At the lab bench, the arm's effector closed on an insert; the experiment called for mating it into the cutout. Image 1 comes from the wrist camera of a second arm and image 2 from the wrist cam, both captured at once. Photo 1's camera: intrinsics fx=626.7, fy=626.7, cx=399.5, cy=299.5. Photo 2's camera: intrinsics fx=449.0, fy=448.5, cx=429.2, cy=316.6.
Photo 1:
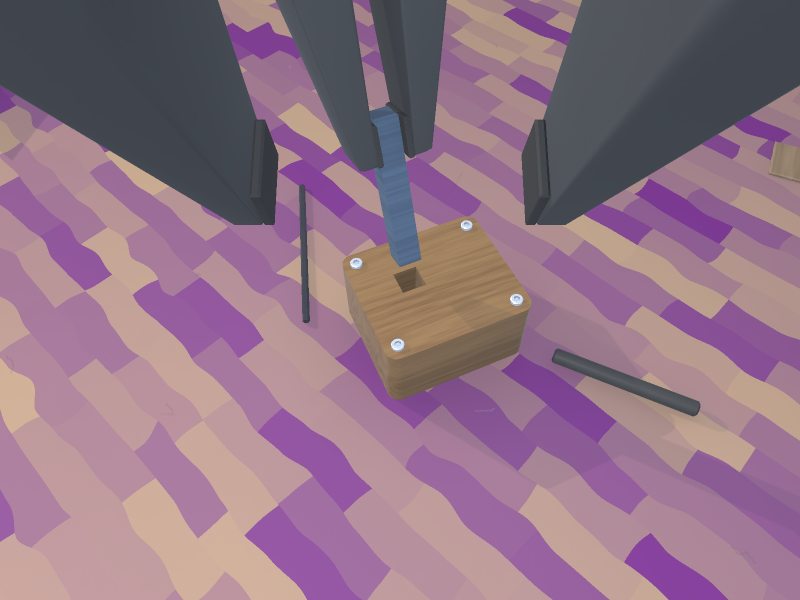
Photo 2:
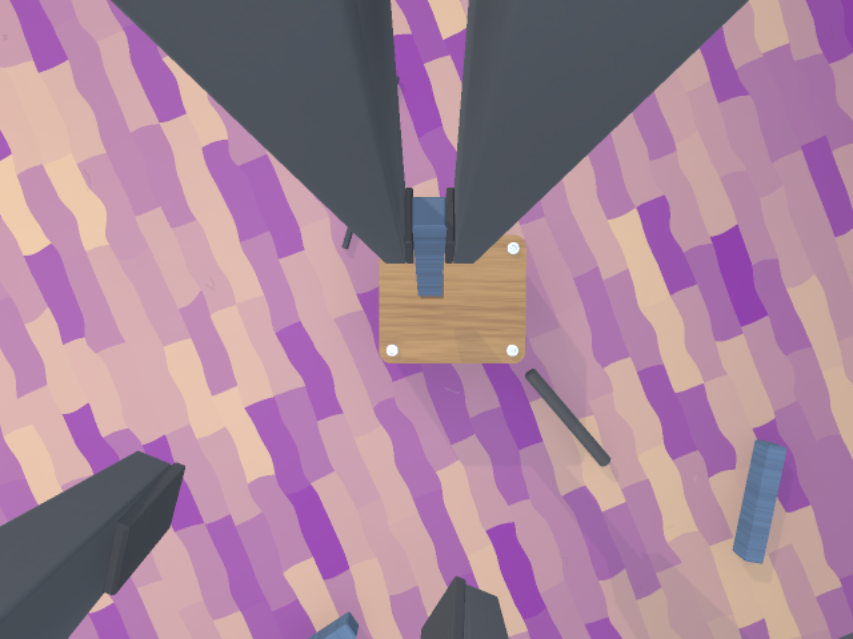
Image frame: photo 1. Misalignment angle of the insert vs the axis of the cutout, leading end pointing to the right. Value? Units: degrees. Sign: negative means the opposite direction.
8
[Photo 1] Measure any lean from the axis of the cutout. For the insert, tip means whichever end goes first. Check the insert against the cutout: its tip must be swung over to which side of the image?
Left
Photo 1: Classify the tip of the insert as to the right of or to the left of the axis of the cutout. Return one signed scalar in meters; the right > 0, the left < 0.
-0.001
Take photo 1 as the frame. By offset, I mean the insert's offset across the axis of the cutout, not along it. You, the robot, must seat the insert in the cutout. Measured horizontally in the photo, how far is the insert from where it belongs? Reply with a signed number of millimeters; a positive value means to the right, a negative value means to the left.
-1 mm
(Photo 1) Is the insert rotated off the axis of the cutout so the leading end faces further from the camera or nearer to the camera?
Nearer
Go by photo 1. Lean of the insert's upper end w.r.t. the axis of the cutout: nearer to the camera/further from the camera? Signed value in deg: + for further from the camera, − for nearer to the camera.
16
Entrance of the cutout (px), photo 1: (409, 279)
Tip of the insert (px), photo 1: (406, 258)
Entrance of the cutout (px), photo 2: (432, 286)
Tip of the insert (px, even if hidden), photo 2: (429, 285)
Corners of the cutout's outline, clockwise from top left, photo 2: (420, 274), (444, 274), (444, 298), (420, 298)
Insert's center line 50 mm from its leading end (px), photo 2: (429, 224)
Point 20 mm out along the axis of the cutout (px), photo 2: (433, 284)
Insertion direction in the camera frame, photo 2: [-0.02, -0.03, 1.00]
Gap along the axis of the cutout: 0.014 m
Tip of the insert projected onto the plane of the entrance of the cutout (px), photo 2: (429, 286)
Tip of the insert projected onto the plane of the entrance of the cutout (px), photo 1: (406, 280)
